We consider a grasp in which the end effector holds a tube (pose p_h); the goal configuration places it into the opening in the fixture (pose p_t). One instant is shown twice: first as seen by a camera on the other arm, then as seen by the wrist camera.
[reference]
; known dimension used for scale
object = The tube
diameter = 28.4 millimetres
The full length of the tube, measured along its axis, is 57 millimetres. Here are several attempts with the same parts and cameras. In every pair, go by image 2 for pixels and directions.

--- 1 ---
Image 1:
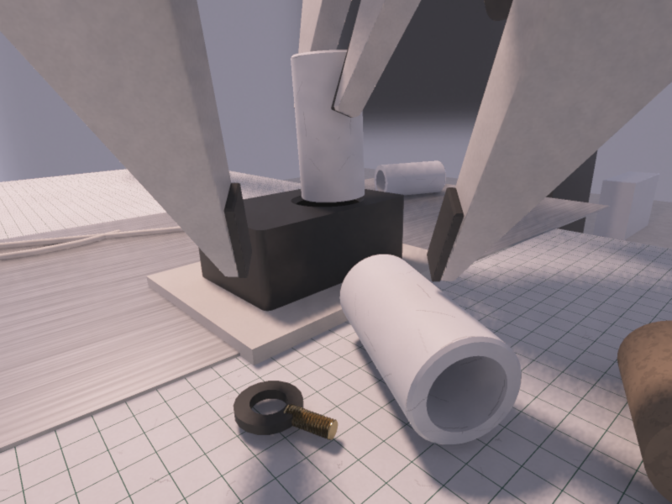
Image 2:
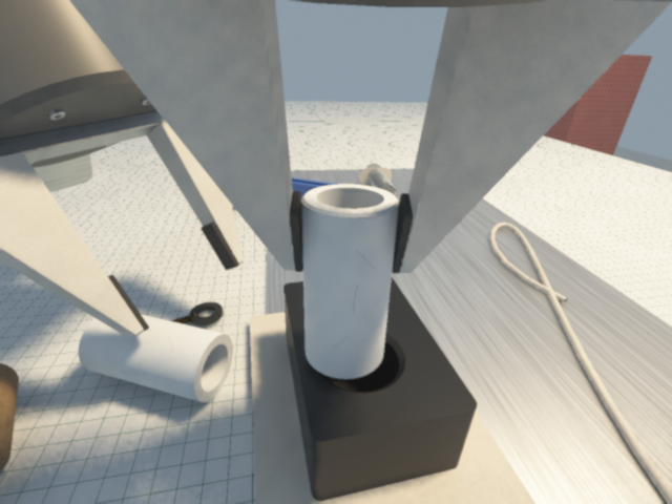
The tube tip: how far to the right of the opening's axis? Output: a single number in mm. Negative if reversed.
-5.6
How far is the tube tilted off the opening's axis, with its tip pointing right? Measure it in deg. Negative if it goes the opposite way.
1
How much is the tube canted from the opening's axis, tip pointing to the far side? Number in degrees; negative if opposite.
-2

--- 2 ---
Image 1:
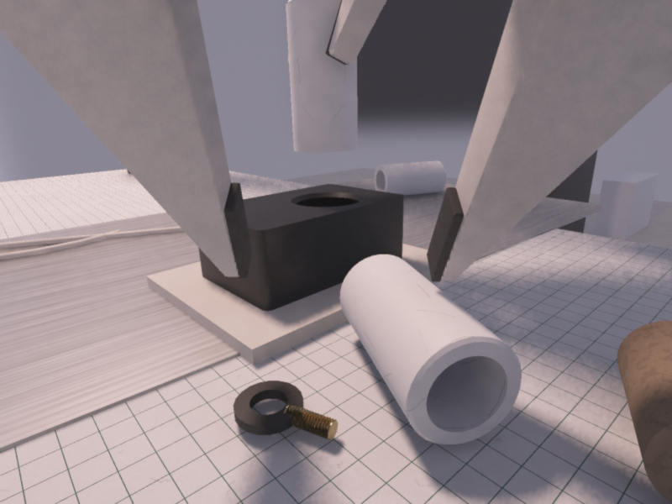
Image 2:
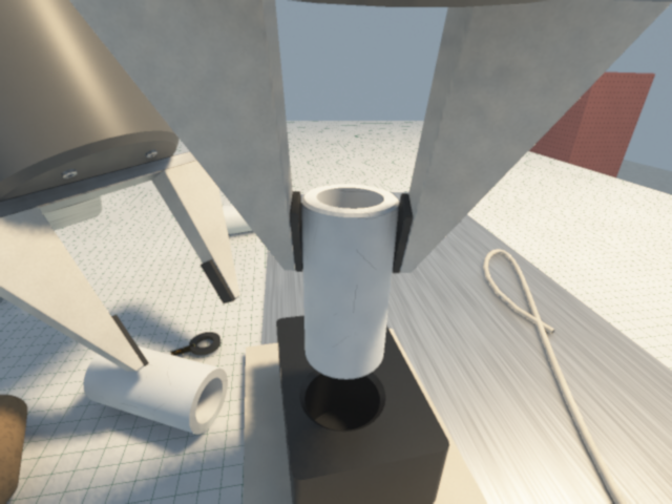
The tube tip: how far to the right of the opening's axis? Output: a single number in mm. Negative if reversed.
0.0
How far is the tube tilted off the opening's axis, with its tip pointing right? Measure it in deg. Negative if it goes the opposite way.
0
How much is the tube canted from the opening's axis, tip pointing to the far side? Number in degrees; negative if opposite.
0

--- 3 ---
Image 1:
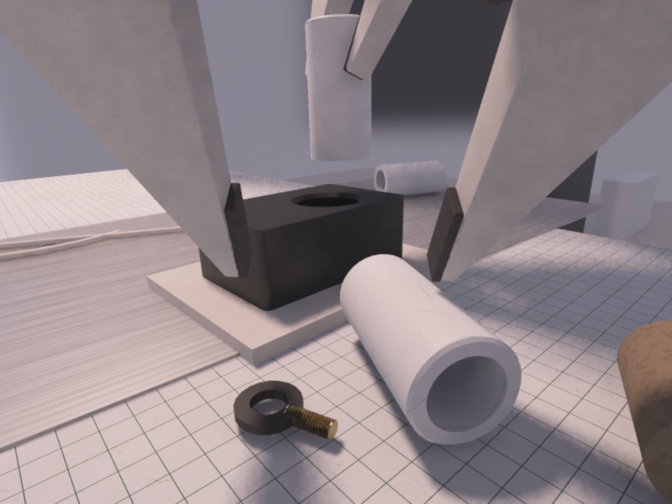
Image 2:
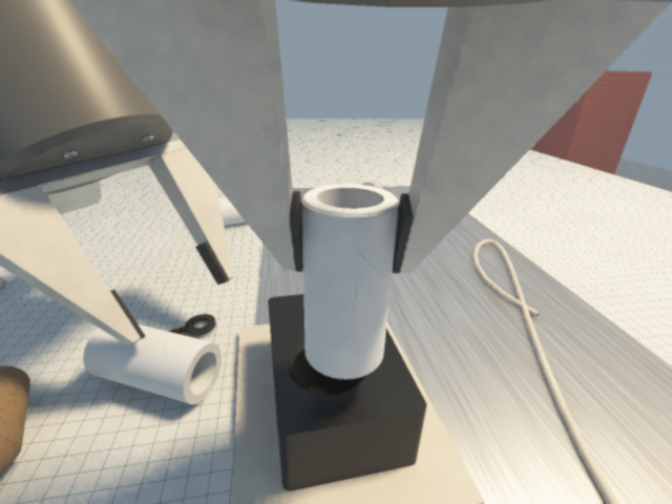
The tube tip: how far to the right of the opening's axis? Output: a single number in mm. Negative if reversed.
6.0
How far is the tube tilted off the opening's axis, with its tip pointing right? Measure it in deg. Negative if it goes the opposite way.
0
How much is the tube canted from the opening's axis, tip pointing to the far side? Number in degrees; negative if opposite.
0

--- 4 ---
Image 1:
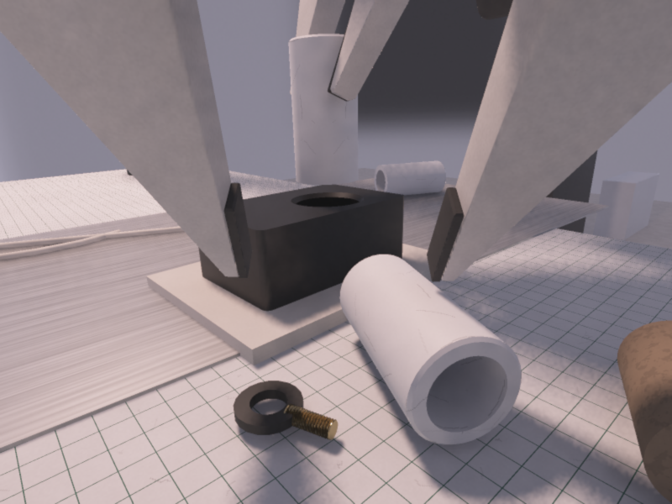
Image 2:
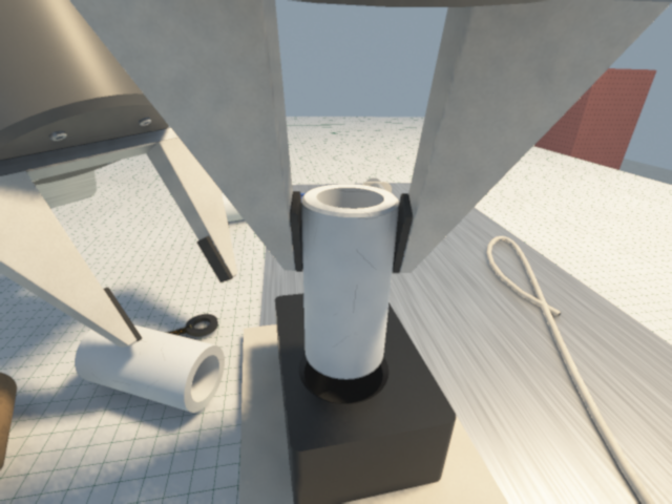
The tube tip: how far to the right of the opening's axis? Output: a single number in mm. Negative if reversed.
-0.1
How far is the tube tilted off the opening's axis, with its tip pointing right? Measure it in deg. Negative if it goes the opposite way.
0
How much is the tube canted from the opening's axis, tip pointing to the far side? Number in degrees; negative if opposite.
0

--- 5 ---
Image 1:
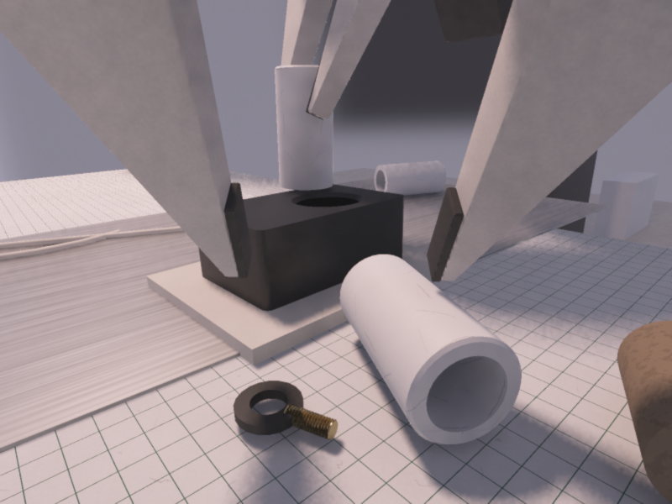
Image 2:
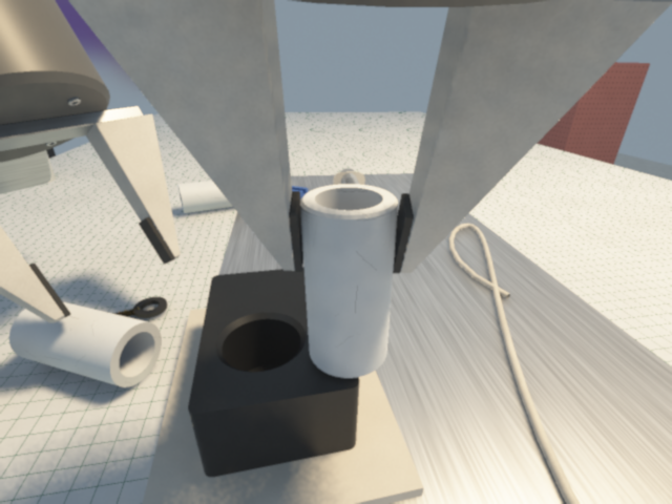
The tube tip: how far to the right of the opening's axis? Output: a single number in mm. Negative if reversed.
32.0
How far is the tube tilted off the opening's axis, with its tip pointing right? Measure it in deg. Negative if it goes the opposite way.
2
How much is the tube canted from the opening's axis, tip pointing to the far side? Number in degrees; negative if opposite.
1
